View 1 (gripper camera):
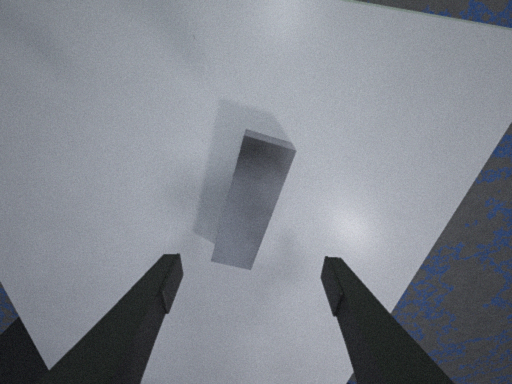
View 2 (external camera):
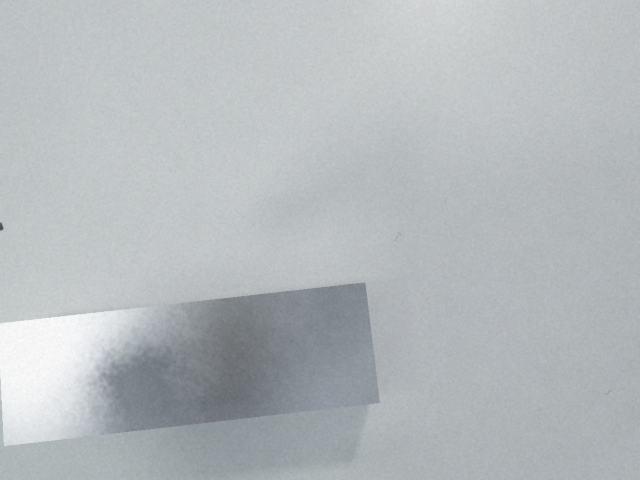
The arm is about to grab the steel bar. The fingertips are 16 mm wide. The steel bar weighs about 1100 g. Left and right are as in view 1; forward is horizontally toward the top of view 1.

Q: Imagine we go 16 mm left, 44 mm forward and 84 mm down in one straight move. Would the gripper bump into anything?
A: Yes.
